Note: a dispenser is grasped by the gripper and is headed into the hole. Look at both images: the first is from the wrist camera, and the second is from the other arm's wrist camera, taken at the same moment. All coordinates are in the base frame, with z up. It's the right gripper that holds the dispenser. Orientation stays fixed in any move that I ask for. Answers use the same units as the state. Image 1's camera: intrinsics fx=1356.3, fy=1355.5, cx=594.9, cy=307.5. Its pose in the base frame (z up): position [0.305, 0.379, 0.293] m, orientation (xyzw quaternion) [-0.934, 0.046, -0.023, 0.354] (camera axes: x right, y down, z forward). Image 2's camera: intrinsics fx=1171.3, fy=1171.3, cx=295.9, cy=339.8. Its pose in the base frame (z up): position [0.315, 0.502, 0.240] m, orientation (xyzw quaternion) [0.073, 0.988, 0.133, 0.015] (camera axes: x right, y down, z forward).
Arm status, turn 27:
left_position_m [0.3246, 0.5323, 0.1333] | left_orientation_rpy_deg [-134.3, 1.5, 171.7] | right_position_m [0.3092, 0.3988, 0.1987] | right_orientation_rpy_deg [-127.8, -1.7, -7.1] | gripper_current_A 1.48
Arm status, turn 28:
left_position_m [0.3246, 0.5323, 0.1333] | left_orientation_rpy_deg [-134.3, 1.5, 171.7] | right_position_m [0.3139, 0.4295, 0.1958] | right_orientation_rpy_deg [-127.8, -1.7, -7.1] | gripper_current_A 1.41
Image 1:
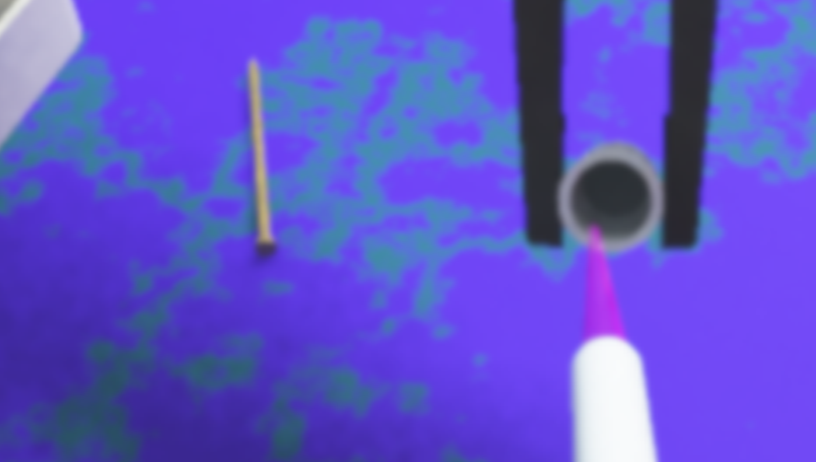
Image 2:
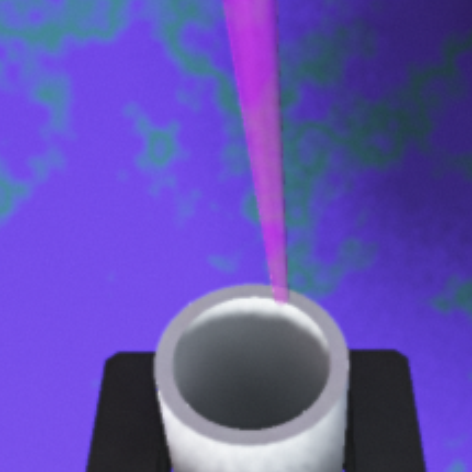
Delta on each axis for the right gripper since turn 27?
[0.0047, 0.0307, -0.0029]
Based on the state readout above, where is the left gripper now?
[0.3246, 0.5323, 0.1333]
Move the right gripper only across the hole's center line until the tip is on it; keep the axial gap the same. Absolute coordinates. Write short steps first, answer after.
Now at [0.3139, 0.4295, 0.1958]
Move by [0.0028, 0.0024, 0.0033]
x: 0.3139 + 0.0028 = 0.3167
y: 0.4295 + 0.0024 = 0.4319
z: 0.1958 + 0.0033 = 0.1991
=> [0.3167, 0.4319, 0.1991]
